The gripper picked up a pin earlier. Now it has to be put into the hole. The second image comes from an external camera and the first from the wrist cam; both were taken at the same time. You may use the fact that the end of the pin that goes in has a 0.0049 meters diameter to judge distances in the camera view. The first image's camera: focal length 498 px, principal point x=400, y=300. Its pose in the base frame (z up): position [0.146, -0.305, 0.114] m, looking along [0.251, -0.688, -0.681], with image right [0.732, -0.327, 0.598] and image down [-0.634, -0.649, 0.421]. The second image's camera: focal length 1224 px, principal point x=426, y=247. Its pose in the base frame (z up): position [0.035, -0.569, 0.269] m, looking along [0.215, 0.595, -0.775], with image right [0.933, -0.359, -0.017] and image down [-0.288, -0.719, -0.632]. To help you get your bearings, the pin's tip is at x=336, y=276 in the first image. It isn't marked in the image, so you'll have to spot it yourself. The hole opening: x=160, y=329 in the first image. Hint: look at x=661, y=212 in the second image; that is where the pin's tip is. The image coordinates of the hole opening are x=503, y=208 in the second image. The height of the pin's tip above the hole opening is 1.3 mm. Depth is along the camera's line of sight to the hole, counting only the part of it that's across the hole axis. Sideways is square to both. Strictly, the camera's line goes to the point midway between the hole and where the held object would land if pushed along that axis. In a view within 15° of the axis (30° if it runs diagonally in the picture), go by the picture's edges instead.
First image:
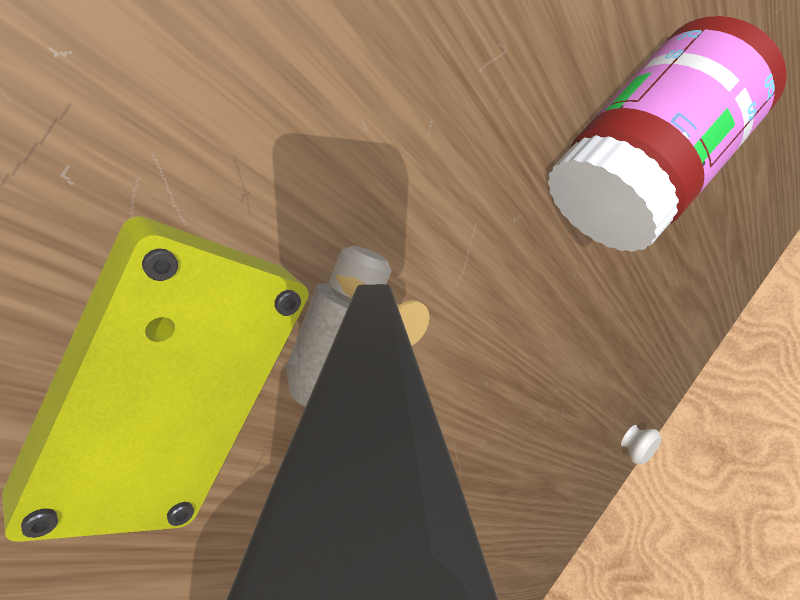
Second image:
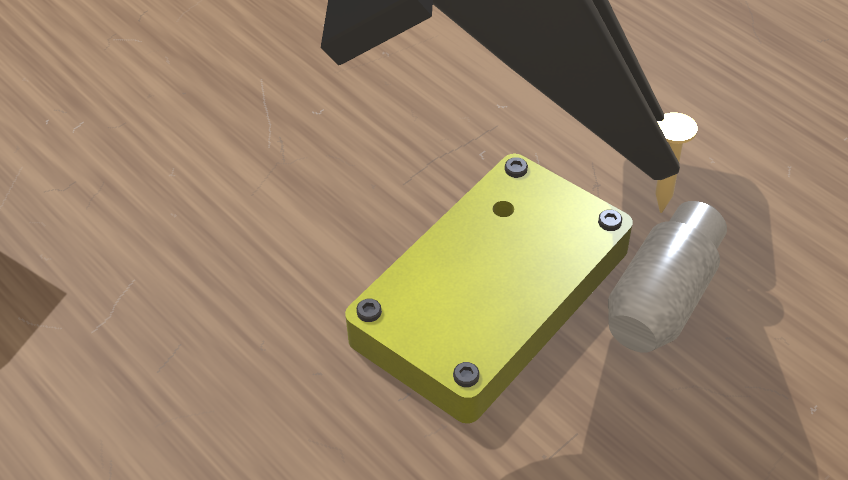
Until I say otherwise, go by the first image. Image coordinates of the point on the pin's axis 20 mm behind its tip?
x=379, y=305
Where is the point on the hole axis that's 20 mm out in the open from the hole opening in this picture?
x=188, y=378
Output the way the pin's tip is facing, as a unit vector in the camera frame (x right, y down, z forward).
[-0.59, -0.37, 0.71]
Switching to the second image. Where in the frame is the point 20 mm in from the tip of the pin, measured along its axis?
x=670, y=158
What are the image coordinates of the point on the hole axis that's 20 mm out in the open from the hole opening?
x=505, y=159
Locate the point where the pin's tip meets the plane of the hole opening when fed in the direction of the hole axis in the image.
x=660, y=215
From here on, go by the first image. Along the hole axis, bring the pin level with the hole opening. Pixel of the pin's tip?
x=334, y=274
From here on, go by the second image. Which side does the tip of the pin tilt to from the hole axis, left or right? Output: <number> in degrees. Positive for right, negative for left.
1
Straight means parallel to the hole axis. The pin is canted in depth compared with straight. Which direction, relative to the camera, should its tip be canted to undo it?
Away from the camera
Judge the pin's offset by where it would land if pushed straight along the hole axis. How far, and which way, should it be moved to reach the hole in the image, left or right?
43 mm left
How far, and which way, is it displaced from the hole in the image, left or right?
43 mm right
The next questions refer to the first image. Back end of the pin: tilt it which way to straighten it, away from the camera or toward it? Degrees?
Away from the camera, 3°
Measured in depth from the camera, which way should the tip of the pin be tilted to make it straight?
Toward the camera
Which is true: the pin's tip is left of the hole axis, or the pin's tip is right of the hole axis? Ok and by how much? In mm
Right, 38 mm
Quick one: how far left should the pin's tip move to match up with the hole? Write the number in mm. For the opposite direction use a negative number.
38
